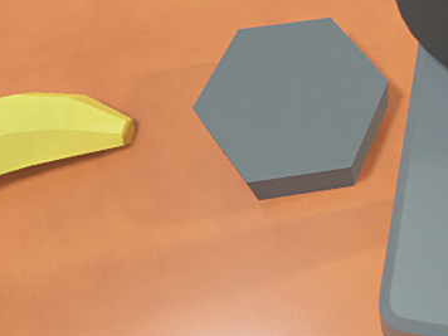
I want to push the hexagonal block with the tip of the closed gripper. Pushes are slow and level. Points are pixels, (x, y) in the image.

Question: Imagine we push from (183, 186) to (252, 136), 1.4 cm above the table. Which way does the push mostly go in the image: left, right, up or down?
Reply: right

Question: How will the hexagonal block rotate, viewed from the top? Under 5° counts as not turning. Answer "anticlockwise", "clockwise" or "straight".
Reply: straight
